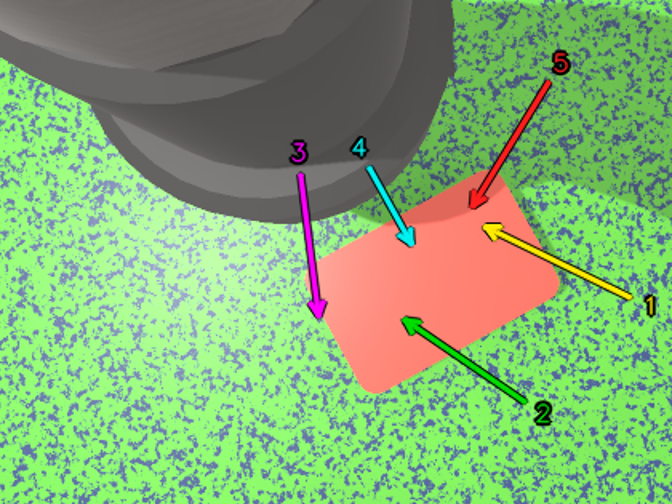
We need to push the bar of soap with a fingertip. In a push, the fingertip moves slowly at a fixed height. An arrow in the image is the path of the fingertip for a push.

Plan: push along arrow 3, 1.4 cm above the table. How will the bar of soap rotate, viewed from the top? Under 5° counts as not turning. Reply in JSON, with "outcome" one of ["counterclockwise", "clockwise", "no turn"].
{"outcome": "counterclockwise"}
